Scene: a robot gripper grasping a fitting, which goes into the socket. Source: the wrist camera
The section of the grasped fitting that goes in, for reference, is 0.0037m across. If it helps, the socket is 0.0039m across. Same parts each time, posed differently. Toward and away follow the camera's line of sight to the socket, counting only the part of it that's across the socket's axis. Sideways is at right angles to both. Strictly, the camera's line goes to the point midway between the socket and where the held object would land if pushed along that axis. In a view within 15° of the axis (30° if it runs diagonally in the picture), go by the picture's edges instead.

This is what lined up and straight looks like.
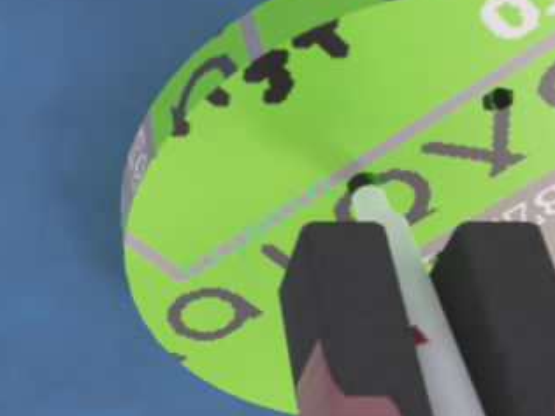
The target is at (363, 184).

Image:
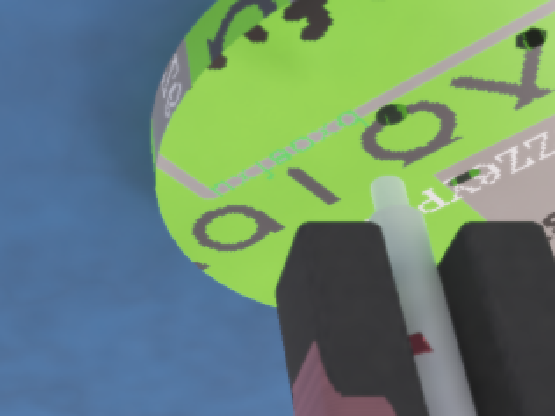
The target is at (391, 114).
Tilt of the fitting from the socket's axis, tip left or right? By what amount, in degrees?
right, 3 degrees
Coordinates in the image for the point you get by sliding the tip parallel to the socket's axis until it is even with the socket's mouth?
(368, 124)

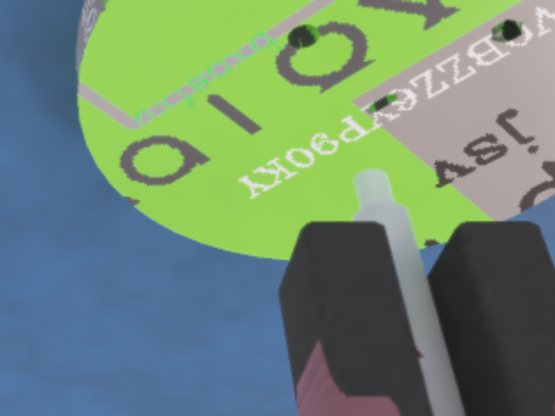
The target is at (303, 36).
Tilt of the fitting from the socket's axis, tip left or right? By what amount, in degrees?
right, 2 degrees
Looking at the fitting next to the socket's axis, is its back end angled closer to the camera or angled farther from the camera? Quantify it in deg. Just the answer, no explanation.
farther, 6 degrees
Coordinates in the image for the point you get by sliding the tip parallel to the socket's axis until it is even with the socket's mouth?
(337, 72)

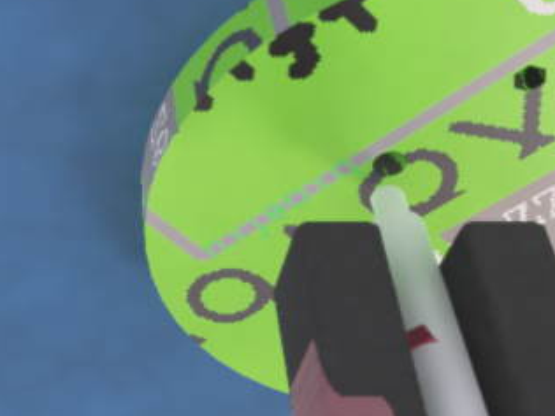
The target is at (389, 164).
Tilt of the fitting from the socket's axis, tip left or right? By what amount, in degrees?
right, 2 degrees
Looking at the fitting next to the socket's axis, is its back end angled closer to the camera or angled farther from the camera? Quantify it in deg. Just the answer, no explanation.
closer, 1 degree
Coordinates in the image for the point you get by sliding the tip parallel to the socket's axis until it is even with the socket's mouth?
(383, 185)

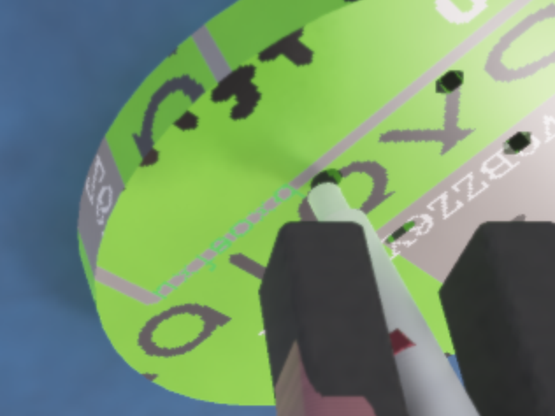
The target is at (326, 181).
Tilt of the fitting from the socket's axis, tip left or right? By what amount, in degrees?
right, 3 degrees
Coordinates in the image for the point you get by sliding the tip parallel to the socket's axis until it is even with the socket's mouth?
(317, 184)

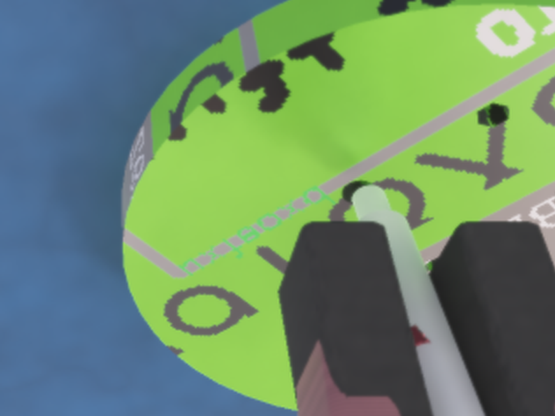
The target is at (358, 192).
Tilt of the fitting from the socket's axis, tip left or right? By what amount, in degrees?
left, 3 degrees
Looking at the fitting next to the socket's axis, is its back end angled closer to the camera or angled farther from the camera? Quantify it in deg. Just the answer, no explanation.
closer, 1 degree
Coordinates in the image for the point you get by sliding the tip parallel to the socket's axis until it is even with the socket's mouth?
(363, 179)

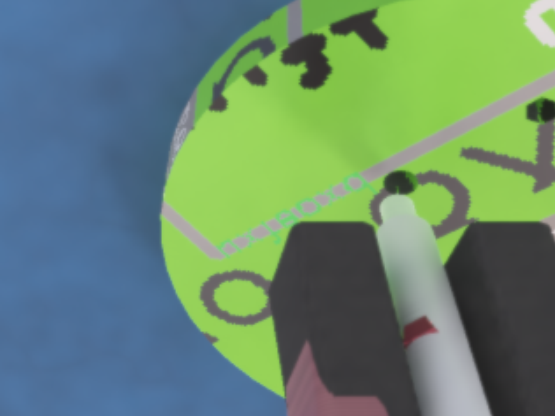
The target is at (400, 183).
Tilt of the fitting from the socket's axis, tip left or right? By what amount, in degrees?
left, 5 degrees
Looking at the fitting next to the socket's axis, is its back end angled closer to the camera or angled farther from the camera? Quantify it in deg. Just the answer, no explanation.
closer, 4 degrees
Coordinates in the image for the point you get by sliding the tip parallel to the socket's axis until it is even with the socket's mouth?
(394, 188)

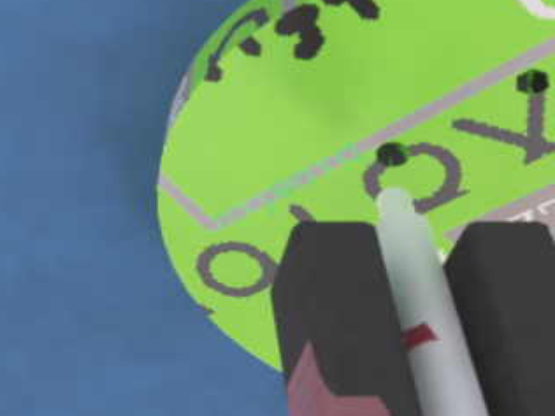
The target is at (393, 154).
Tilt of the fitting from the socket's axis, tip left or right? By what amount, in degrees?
left, 6 degrees
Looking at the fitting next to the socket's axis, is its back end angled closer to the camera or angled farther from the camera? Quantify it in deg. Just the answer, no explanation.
farther, 2 degrees
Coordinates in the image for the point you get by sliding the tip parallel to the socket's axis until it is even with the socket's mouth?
(389, 164)
